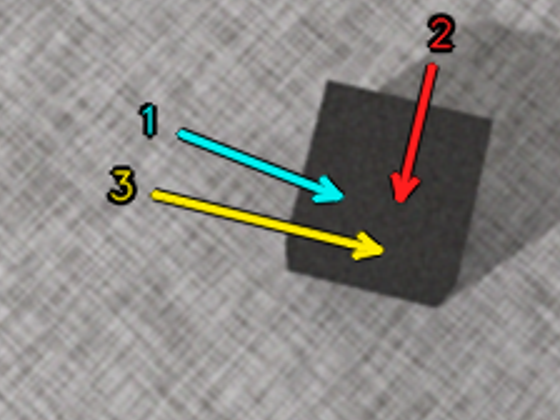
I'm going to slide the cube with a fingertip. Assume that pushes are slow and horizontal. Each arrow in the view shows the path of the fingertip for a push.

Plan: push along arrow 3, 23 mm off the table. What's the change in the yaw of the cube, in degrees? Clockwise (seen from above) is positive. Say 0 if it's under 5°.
-43
